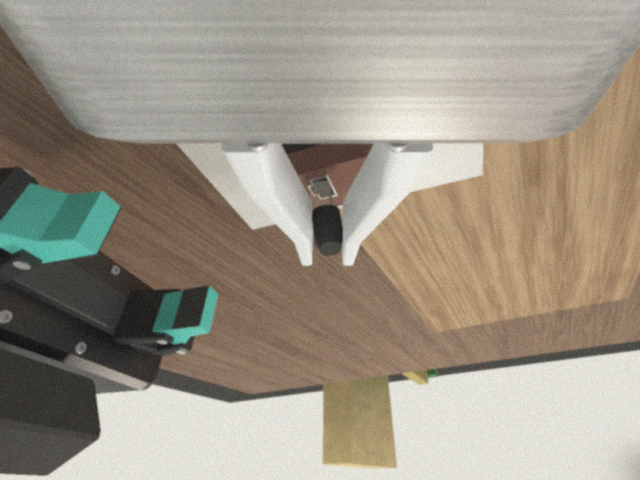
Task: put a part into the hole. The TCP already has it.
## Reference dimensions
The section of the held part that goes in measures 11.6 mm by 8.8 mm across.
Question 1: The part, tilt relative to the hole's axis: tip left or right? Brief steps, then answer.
Tip at [321, 189]
30 mm back along its center line: [329, 243]
If it were straight, that would be at [321, 242]
The difference has a component of 8.7 px right
At about 2.44 px/mm, that's 8.7 / 2.44 = 3.6 mm
Its rear end leans asin(3.6 / 30) = 7° that way, so its tip points left
Final answer: Left
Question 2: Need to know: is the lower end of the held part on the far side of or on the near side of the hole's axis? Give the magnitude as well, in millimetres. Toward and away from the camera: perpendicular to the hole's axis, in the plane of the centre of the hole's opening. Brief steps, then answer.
Tip at [321, 189], hole at [323, 188]
Gap along the axis ≈ 2.8 mm
Pushed straight in, it lands at [321, 185]
Its miss has a component of 2.6 px to the near side
Scale that way ≈ 1.53 px/mm
Offset = 2.6 / 1.53 = 1.7 mm
Final answer: 1.7 mm to the near side
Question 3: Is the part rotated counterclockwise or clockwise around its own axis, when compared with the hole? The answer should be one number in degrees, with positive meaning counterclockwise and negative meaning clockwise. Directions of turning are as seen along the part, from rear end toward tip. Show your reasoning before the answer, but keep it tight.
Across its tip, its midline runs from [312, 190] to [331, 188]
Matched to the hole, that would run from [313, 192] to [330, 186]
So it's rolled about 20° clockwise
Final answer: -20
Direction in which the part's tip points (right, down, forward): [-0.12, -0.82, 0.56]
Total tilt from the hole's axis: 7°
